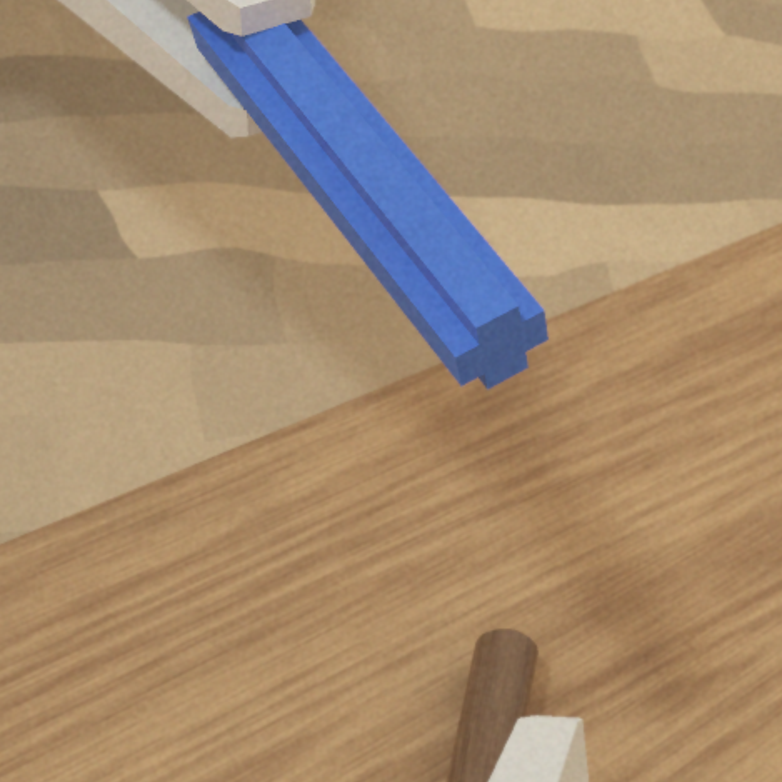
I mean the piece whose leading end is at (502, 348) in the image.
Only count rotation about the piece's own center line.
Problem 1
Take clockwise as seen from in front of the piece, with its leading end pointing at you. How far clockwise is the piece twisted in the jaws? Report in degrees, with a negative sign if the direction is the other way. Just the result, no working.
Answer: -10
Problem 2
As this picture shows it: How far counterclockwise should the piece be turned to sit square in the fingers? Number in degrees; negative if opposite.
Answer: -10
